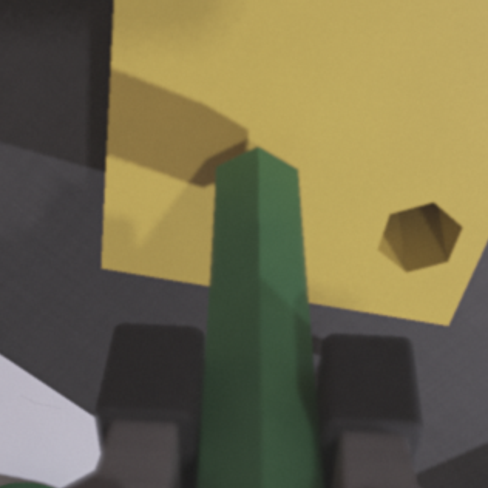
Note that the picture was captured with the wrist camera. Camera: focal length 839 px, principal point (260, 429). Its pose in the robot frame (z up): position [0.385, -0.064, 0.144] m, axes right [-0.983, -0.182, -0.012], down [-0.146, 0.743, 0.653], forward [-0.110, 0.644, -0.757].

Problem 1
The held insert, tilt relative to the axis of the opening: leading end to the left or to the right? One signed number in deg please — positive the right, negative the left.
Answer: -2.7
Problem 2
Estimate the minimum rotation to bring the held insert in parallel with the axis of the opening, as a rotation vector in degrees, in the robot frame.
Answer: [-2, 2, 0]
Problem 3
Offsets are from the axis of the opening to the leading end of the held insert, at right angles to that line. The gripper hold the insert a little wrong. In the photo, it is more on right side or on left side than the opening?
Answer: Left side
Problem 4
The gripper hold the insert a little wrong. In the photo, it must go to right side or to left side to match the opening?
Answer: Right side
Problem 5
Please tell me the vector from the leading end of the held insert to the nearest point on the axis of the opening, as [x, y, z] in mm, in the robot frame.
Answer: [-31.1, 8.4, -1.1]
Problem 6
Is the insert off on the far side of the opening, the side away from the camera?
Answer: No
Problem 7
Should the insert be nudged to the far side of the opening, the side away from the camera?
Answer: Yes
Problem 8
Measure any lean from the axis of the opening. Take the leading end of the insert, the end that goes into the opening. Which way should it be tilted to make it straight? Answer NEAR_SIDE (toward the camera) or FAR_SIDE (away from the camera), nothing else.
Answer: NEAR_SIDE
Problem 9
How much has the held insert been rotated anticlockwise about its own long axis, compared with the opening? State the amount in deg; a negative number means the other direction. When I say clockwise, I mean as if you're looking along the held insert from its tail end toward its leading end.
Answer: 8.3
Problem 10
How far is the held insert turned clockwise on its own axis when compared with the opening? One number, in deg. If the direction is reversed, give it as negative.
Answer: -8.3
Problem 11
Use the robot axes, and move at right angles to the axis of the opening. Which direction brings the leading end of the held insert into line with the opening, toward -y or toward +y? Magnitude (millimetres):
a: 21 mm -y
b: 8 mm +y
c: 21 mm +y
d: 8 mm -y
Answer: b
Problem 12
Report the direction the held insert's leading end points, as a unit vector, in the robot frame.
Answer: [0.04, -0.09, -1.00]
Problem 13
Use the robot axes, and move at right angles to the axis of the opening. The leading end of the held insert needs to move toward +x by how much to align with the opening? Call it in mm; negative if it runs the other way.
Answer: -31
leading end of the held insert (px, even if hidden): (256, 187)
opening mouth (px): (419, 238)
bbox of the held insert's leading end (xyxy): [219, 150, 294, 222]
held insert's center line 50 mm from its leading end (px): (258, 402)
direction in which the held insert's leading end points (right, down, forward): [-0.01, -0.72, 0.69]
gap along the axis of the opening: 7 mm
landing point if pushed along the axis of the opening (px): (258, 165)
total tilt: 3.1 degrees
